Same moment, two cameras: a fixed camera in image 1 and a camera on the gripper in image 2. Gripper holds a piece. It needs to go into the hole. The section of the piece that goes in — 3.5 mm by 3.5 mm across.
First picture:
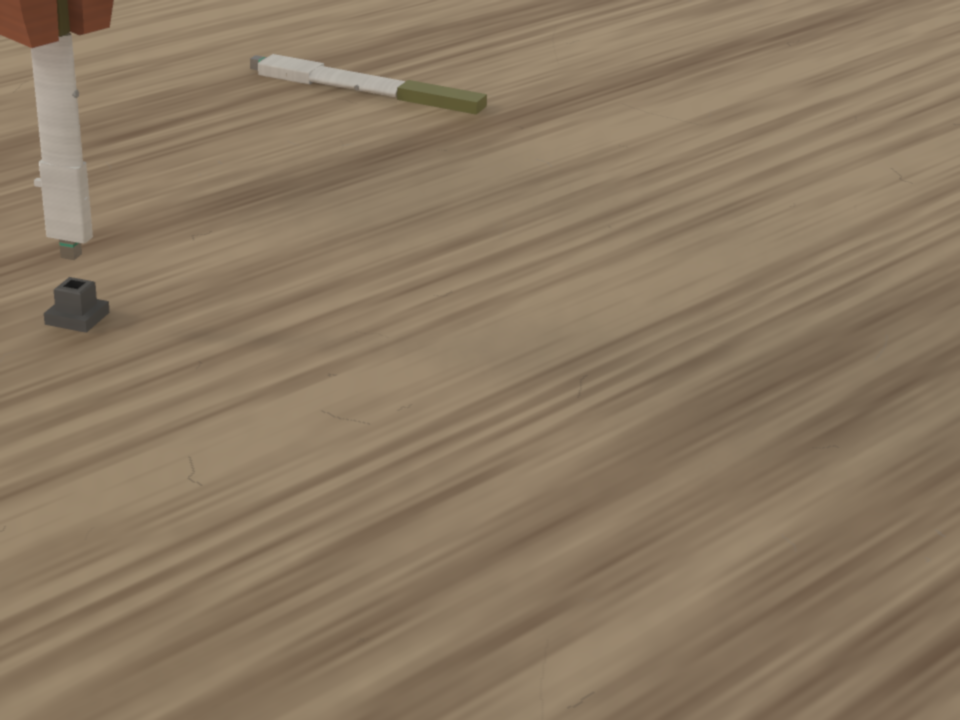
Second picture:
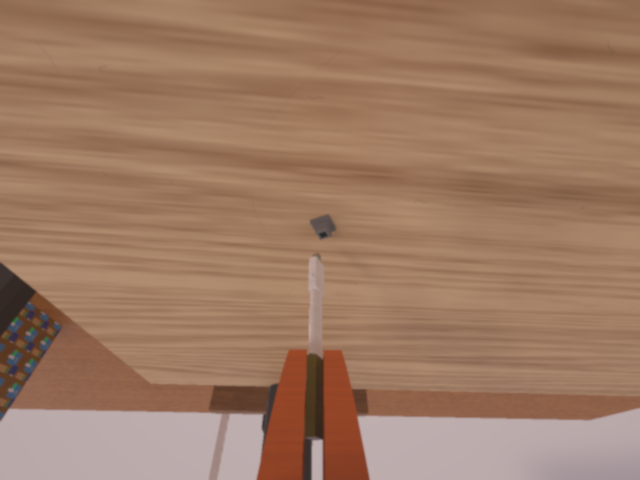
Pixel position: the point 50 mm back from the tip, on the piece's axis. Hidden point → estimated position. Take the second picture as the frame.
(315, 349)
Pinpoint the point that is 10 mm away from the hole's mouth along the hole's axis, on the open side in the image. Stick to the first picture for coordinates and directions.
(70, 245)
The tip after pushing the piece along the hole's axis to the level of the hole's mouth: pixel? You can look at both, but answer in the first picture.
(75, 296)
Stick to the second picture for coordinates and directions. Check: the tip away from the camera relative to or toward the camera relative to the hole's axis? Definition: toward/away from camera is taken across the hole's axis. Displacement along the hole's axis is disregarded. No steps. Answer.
Away
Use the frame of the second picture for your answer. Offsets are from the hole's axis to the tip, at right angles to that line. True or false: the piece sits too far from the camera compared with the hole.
True
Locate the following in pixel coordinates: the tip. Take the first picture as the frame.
(71, 256)
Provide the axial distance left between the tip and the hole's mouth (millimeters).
10 mm
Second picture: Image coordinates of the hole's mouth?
(323, 234)
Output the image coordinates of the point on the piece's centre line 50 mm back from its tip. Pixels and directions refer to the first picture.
(51, 47)
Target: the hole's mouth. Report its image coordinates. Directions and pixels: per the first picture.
(74, 284)
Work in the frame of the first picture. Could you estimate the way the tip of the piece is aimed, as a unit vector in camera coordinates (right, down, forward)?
[-0.02, 0.87, 0.48]
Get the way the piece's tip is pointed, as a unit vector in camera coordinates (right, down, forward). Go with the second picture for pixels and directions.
[0.00, -0.74, 0.68]
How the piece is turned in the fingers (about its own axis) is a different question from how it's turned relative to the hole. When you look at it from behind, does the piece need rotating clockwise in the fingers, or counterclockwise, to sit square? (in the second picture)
clockwise
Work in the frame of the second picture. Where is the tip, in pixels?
(316, 255)
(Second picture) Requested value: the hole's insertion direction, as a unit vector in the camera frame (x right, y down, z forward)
[0.00, -0.74, 0.67]
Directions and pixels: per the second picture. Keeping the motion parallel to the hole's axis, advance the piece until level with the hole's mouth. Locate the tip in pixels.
(317, 241)
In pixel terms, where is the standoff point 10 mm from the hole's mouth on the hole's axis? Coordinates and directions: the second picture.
(323, 248)
